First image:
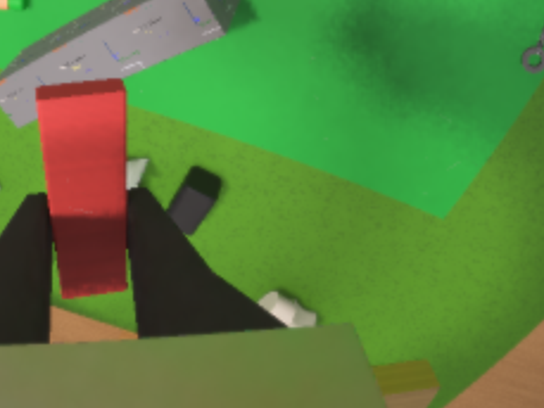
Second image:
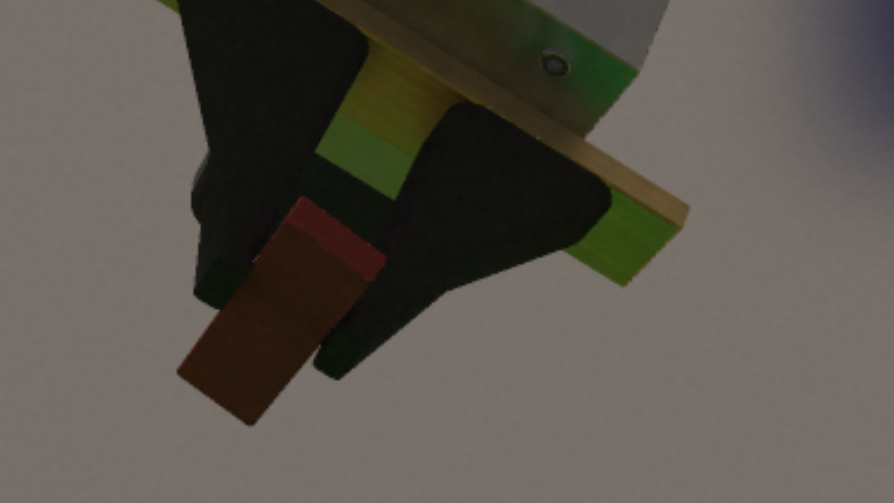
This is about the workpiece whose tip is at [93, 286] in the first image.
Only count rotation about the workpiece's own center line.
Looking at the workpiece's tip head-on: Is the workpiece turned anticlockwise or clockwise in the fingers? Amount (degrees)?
6 degrees clockwise
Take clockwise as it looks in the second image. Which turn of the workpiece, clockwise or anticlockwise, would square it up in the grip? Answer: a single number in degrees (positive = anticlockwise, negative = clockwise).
6
